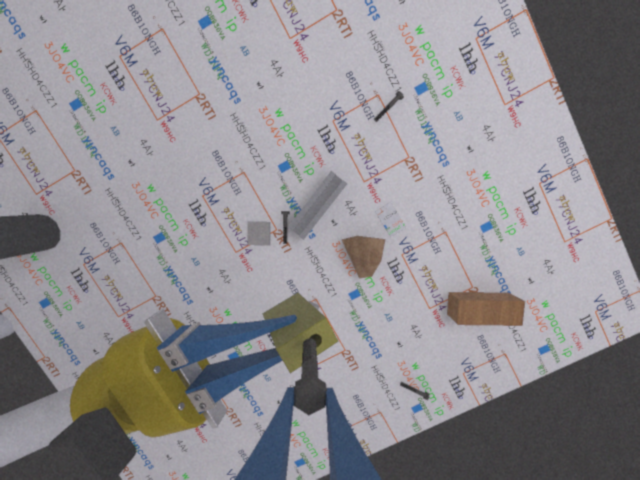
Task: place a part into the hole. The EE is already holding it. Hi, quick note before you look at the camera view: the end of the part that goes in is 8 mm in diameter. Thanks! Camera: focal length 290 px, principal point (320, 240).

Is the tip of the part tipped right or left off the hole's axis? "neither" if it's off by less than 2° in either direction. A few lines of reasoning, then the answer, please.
Tip at (309, 344)
50 mm back along its center line: (310, 391)
If it were straight, that would be at (341, 390)
The difference has a component of 30.6 px left
At about 2.38 px/mm, that's 30.6 / 2.38 = 12.9 mm
Its tail end leans asin(12.9 / 50) = 15° that way, so its tip points right
Final answer: Right
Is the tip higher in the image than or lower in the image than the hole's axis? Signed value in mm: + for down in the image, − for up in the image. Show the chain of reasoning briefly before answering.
Tip at (309, 344), hole at (315, 340)
Gap along the axis ≈ 11.0 mm
Pushed straight in, it lands at (304, 338)
Its miss has a component of 4.0 px up in the image
Scale that way ≈ 1.62 px/mm
Offset = 4.0 / 1.62 = 2.5 mm
Final answer: -2.5
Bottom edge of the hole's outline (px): (315, 347)
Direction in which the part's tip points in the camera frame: [-0.04, -0.02, 1.00]
